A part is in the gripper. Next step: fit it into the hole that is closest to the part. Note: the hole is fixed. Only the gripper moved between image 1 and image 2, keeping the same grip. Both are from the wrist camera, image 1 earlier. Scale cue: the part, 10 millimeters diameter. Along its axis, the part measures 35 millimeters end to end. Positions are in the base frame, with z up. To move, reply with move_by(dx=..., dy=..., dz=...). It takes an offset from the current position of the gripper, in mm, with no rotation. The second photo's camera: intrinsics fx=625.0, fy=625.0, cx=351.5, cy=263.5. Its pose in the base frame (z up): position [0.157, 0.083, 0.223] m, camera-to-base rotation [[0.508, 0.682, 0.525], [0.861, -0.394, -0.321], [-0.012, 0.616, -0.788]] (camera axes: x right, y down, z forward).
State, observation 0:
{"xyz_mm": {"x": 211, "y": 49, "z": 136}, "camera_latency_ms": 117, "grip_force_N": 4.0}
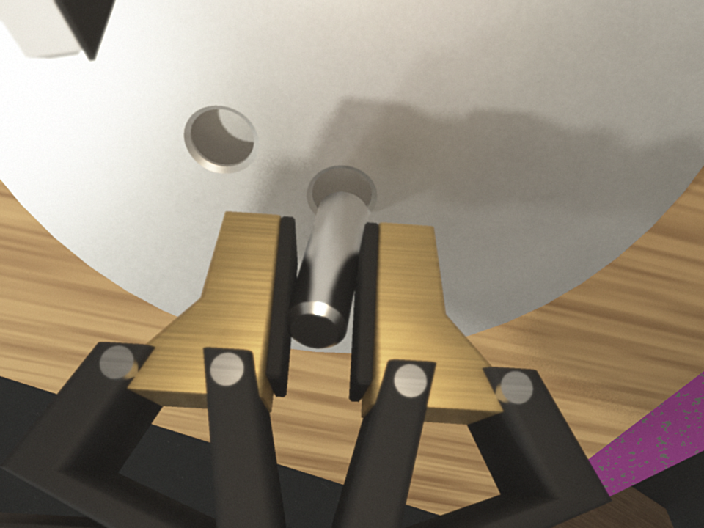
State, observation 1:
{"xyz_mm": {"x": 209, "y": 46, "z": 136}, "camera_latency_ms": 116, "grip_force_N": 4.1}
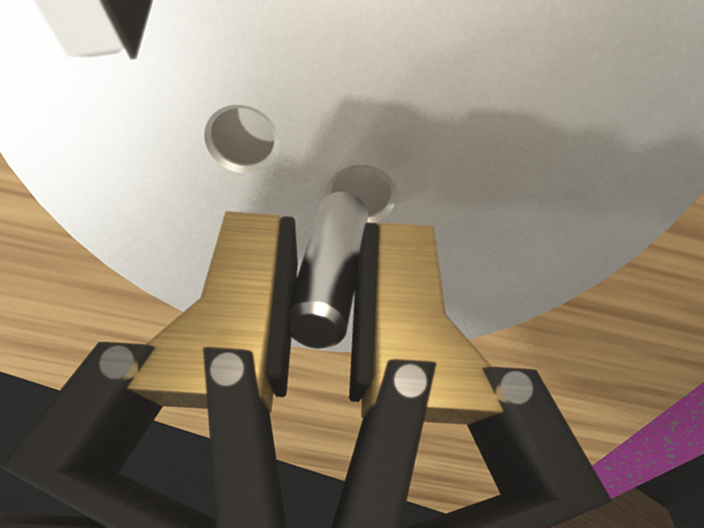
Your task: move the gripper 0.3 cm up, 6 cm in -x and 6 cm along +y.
move_by(dx=-60, dy=60, dz=3)
